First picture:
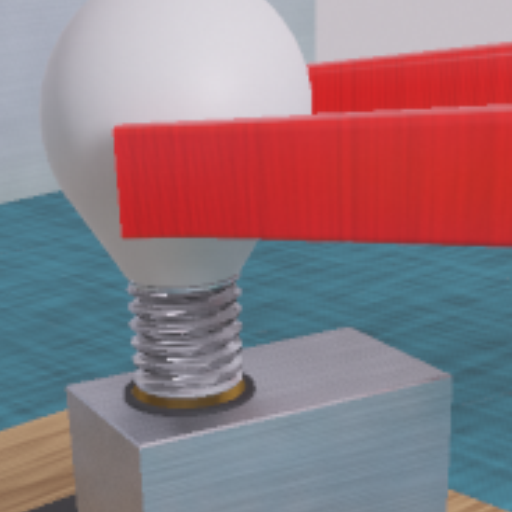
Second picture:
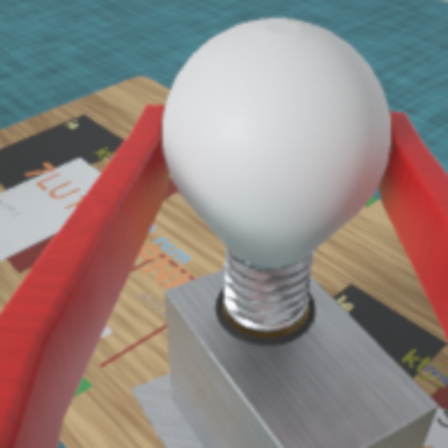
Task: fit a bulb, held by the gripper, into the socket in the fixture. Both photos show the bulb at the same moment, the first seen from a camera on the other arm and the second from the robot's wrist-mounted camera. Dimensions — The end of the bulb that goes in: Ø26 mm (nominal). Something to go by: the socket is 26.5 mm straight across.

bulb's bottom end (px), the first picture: [188, 381]
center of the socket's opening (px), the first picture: [189, 387]
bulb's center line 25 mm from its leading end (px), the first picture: [183, 275]
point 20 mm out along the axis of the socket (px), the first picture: [184, 304]
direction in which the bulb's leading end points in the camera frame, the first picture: [0.07, 0.89, 0.44]
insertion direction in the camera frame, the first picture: [0.07, 0.89, 0.44]
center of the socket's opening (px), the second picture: [265, 306]
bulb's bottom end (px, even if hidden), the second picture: [265, 302]
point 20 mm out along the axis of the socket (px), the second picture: [268, 256]
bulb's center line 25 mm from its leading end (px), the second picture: [270, 239]
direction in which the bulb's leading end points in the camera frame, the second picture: [-0.02, 0.83, 0.55]
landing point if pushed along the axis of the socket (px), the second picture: [265, 306]
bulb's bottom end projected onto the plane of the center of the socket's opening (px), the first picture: [188, 387]
